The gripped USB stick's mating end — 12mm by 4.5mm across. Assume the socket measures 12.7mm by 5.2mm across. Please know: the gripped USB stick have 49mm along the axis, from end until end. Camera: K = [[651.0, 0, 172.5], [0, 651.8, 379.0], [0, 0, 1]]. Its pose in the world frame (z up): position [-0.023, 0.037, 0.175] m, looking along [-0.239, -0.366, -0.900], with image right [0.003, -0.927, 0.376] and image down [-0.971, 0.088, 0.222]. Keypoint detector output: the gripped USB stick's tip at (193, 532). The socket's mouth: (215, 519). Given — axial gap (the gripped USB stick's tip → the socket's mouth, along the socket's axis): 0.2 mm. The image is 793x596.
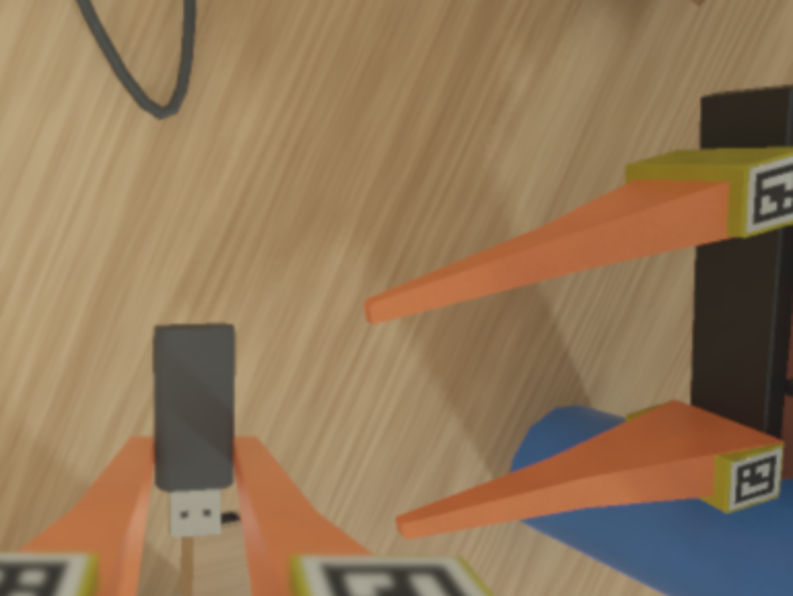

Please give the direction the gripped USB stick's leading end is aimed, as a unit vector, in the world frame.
[-1.00, 0.00, 0.02]

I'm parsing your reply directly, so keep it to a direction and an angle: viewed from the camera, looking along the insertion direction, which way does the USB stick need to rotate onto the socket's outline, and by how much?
counterclockwise 13°

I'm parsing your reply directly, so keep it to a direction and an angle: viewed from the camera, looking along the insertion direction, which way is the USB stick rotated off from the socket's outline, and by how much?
clockwise 13°

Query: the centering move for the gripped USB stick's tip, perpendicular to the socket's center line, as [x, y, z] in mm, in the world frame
[0.0, -7.7, -4.3]

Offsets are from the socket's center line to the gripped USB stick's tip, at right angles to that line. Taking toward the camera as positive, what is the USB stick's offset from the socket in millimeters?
7 mm

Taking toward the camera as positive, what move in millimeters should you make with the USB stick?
-7 mm

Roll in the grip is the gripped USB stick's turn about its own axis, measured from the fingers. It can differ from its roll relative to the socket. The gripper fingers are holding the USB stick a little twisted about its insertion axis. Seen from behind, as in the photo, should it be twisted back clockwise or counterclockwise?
Clockwise

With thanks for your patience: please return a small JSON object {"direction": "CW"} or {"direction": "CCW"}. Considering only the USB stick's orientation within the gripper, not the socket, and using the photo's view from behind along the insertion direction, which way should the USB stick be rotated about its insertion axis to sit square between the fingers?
{"direction": "CW"}

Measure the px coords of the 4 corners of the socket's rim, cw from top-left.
(187, 519), (233, 511), (243, 520), (196, 528)

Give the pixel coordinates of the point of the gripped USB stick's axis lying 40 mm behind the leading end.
(194, 366)

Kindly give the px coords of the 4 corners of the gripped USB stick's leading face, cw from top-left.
(167, 529), (216, 526), (220, 534), (170, 538)

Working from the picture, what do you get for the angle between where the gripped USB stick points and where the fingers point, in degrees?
90 degrees

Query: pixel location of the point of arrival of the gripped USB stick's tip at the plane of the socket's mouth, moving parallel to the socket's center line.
(193, 533)

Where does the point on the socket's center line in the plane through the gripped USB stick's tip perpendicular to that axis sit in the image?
(215, 519)
